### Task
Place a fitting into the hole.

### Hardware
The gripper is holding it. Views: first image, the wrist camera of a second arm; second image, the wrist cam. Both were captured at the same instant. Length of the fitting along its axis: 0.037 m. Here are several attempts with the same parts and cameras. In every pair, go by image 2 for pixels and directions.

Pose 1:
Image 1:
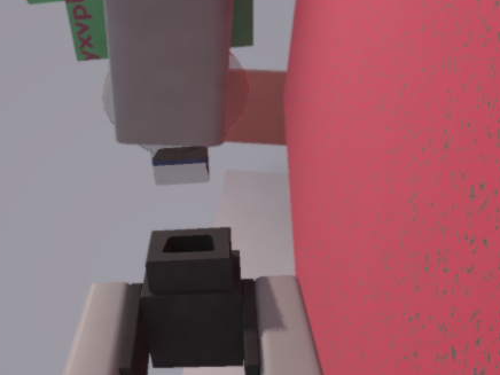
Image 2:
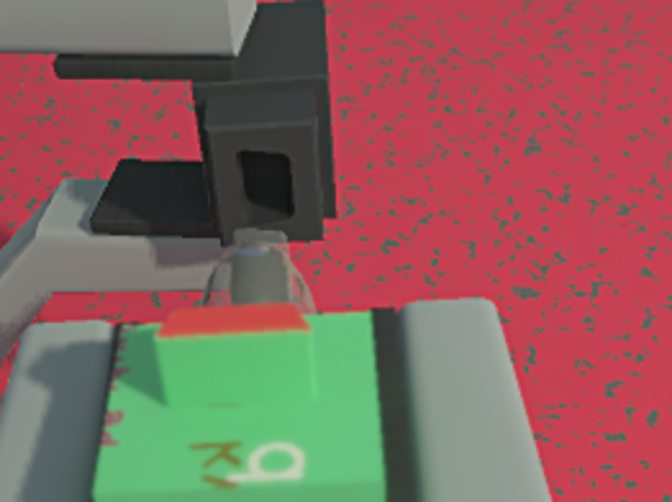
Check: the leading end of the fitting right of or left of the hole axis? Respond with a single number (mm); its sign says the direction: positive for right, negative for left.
0.0

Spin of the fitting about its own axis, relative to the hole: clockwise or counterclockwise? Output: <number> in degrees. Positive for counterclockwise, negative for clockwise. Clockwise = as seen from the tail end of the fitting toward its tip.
0

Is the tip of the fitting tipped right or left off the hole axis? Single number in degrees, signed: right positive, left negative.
0

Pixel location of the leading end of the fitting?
(263, 263)

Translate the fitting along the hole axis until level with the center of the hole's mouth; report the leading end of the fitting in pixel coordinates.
(266, 187)

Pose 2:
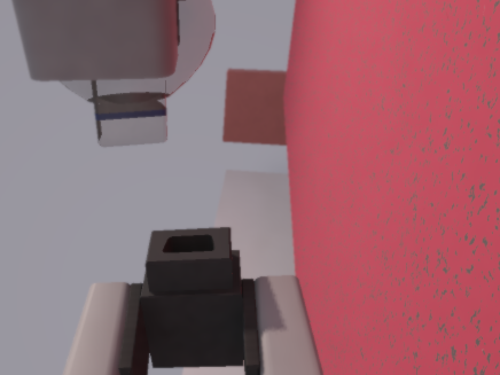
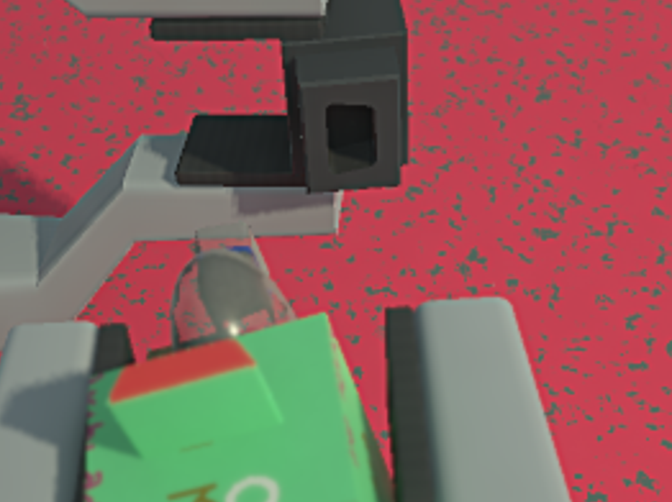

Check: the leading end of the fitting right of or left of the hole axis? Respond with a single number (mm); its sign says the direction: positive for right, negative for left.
-12.6

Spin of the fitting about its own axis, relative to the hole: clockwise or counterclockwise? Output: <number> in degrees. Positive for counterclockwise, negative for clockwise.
12

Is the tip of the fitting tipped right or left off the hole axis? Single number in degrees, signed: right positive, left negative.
-3

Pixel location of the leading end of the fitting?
(233, 254)

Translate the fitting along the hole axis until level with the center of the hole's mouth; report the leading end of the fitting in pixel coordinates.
(233, 111)

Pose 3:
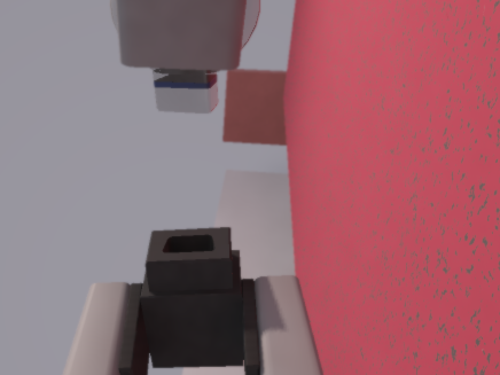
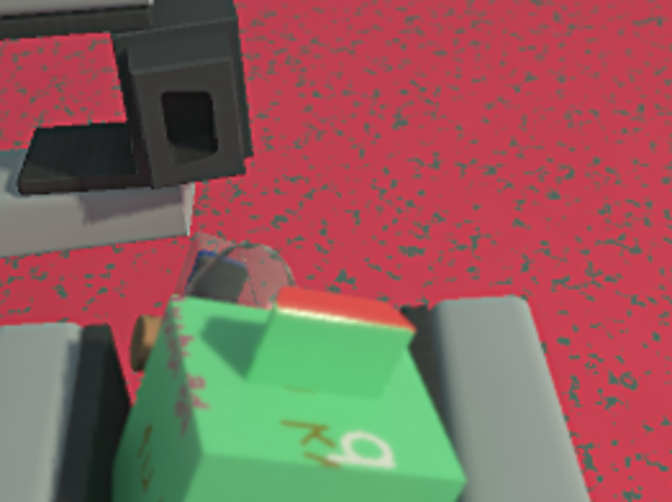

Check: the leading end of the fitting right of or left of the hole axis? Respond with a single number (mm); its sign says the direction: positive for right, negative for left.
-1.1

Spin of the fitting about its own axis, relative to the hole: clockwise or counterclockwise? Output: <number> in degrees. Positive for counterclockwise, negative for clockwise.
-24

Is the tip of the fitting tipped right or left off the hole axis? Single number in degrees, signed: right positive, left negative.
-3

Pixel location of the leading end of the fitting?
(205, 271)

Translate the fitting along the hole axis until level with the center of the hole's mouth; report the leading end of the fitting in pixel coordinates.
(183, 144)

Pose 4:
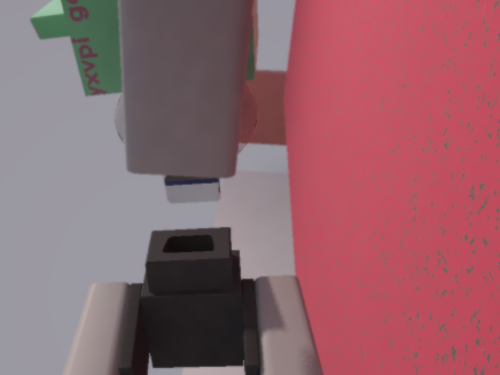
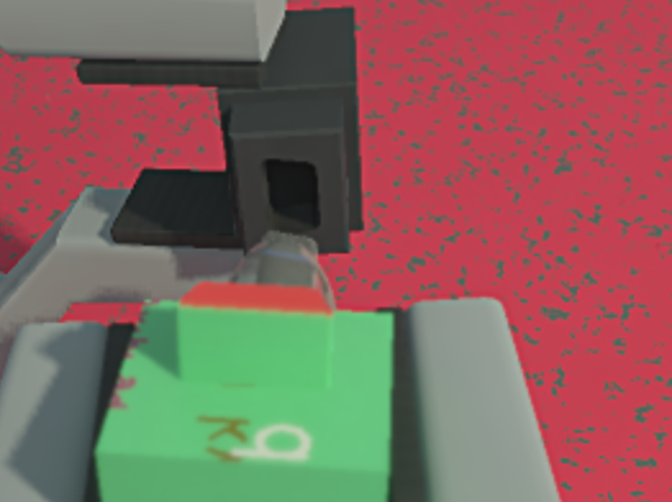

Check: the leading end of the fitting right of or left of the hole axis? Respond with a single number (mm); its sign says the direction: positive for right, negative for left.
0.2

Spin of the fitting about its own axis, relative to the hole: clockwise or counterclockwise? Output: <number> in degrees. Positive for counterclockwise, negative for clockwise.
-5

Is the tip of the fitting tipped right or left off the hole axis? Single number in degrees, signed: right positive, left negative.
3

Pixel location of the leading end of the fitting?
(290, 269)

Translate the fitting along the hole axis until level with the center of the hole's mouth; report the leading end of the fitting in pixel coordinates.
(293, 213)

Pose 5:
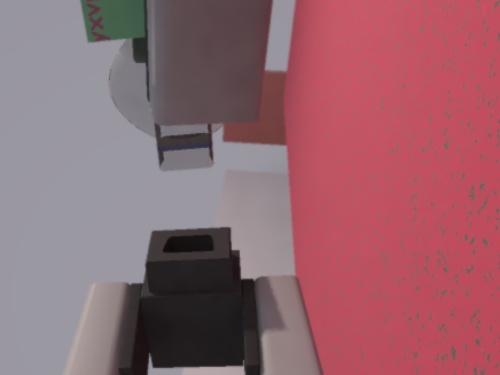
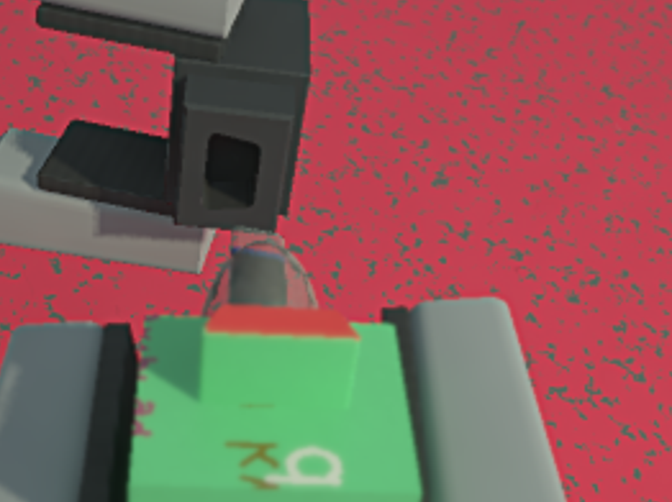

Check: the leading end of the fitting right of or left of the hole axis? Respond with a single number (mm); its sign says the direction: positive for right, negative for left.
2.8

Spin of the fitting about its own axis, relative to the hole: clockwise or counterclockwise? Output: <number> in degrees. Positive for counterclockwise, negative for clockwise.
3

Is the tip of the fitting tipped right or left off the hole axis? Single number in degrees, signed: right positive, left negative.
-2

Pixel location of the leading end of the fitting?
(255, 263)

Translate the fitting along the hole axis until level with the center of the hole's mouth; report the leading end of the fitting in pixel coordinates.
(258, 182)
